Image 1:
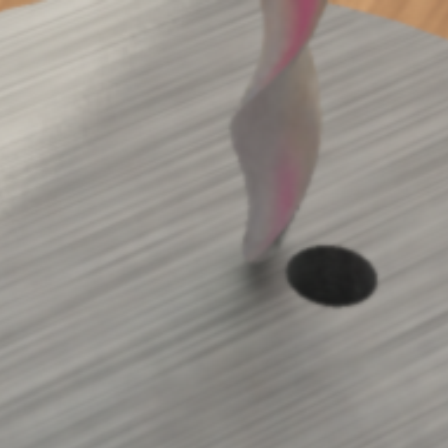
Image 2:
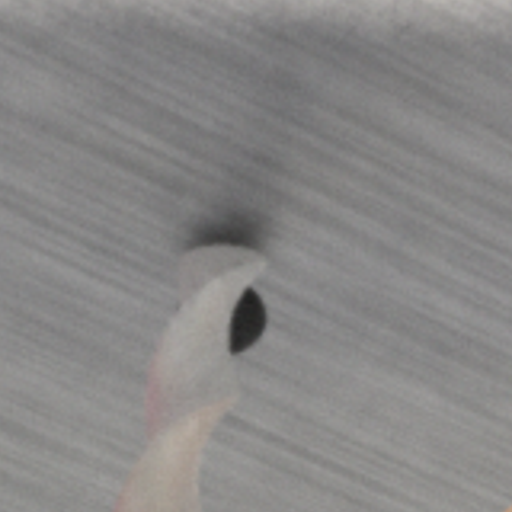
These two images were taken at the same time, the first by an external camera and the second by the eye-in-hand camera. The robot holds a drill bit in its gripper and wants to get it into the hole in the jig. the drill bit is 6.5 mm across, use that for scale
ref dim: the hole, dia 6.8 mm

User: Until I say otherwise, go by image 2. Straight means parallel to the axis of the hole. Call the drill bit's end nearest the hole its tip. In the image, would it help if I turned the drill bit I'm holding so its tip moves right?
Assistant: No

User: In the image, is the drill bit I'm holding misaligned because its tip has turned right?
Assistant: Yes

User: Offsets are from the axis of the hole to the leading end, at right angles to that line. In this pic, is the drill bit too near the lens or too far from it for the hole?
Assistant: Too near

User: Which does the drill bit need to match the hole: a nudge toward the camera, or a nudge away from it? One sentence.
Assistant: It needs a nudge away from the camera.
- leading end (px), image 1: x=265, y=233
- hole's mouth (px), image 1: x=331, y=275
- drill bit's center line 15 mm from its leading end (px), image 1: x=280, y=71
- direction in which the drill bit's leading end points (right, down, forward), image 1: [-0.11, 0.58, 0.81]
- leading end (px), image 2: x=222, y=262
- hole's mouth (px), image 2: x=221, y=316
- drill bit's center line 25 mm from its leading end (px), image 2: x=174, y=473
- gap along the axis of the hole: 1.4 mm
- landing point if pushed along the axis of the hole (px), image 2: x=223, y=251
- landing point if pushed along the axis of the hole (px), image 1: x=264, y=249

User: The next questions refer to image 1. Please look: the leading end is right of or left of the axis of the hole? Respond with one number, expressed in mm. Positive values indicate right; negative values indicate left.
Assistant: -5.2
